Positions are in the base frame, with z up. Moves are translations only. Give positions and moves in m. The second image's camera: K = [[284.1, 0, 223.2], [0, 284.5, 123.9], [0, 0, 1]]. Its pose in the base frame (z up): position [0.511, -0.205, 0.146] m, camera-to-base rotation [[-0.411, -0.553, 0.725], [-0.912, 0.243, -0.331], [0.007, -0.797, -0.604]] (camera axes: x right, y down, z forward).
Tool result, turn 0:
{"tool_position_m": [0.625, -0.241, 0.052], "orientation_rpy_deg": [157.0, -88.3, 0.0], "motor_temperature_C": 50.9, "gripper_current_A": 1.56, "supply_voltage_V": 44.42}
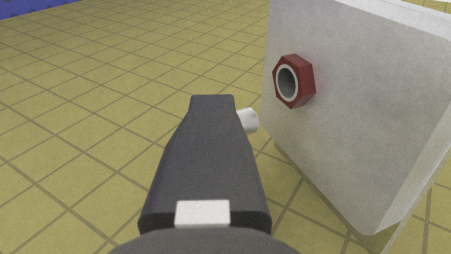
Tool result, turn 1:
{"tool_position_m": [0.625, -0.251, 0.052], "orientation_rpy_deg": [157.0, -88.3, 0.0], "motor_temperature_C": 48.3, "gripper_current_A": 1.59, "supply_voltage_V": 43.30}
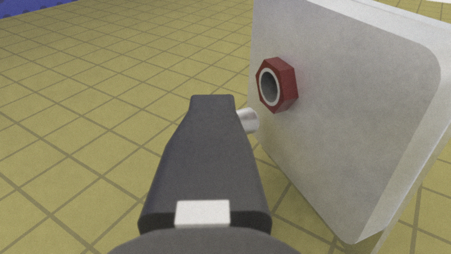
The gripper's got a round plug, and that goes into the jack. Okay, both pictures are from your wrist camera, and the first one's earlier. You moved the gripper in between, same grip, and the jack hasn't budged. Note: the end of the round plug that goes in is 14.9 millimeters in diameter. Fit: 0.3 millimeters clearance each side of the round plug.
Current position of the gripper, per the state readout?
[0.625, -0.251, 0.052]
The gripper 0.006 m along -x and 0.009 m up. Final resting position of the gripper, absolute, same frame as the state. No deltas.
[0.619, -0.251, 0.061]
